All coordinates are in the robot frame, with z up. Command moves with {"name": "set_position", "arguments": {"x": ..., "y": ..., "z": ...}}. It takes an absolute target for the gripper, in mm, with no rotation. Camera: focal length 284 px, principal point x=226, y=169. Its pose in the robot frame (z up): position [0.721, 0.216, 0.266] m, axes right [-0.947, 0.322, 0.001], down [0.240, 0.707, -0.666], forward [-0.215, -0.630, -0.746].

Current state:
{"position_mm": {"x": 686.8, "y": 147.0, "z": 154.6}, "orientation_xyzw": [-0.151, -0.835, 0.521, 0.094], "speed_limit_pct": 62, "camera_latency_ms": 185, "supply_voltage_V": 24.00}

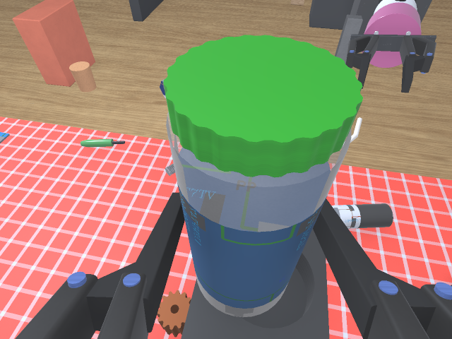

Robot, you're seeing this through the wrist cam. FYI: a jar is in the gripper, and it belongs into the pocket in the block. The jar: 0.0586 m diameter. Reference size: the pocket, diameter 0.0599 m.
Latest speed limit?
62%
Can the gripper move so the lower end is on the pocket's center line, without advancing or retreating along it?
{"name": "set_position", "arguments": {"x": 672.2, "y": 155.9, "z": 154.6}}
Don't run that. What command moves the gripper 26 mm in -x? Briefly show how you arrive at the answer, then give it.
Now at {"x": 686.8, "y": 147.0, "z": 154.6}
Move by {"x": -26.0, "y": 0.0, "z": 0.0}
x: 686.8 - 26.0 = 660.8
y: 147.0 + 0.0 = 147.0
z: 154.6 + 0.0 = 154.6
=> {"name": "set_position", "arguments": {"x": 660.8, "y": 147.0, "z": 154.6}}
